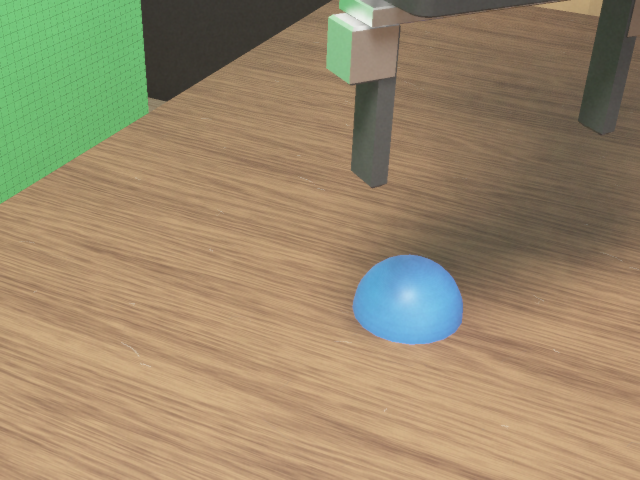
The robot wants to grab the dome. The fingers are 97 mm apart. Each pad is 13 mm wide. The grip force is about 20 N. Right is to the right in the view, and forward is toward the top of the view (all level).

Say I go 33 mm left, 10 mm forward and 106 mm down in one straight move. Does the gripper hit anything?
Yes.
